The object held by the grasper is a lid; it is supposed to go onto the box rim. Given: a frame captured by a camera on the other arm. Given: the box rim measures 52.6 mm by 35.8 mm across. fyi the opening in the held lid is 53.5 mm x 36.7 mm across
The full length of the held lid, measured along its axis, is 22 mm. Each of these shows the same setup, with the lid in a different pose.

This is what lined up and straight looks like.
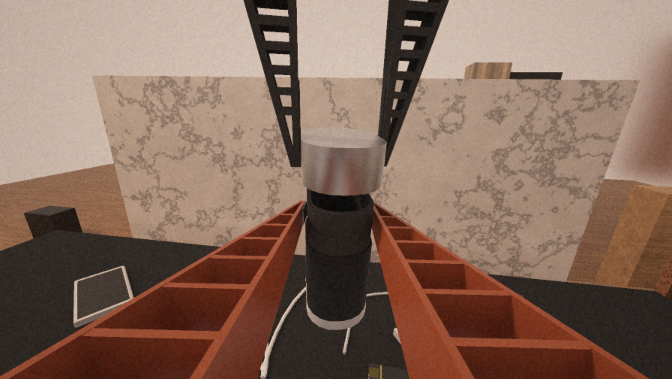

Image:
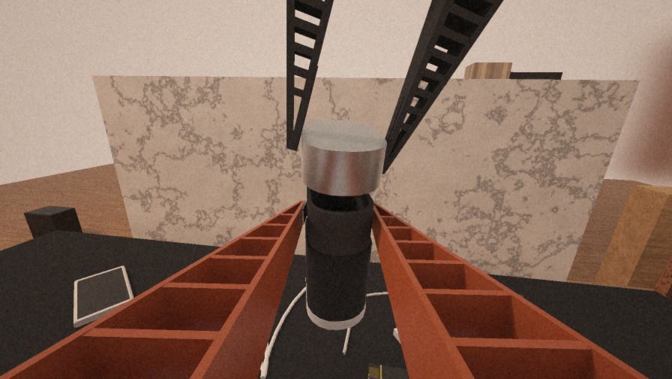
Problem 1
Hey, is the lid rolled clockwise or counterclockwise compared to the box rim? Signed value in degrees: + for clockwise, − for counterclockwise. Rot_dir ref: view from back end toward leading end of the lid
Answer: 0
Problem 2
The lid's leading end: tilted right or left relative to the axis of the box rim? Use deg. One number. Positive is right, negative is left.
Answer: -1
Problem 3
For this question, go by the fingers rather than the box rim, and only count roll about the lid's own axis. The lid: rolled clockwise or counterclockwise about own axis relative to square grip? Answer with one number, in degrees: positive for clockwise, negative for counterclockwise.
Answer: -2
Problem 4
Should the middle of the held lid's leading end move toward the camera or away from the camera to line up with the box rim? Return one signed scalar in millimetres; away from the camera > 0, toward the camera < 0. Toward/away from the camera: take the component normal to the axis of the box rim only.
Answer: -2.4
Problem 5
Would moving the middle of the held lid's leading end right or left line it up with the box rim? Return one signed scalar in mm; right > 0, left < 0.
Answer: 0.2

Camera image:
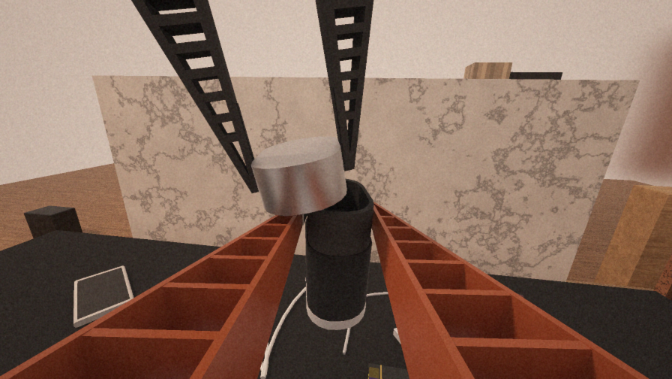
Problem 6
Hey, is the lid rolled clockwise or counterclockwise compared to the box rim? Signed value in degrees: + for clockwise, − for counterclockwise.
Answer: 4
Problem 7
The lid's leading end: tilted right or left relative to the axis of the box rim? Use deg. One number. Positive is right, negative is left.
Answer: 11
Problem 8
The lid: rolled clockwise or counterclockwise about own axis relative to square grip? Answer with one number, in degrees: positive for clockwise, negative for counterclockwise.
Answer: 12
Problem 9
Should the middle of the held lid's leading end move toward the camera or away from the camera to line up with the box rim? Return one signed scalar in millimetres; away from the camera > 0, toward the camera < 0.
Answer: 7.5
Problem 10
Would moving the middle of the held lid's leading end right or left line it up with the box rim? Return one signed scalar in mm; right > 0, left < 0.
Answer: 17.6
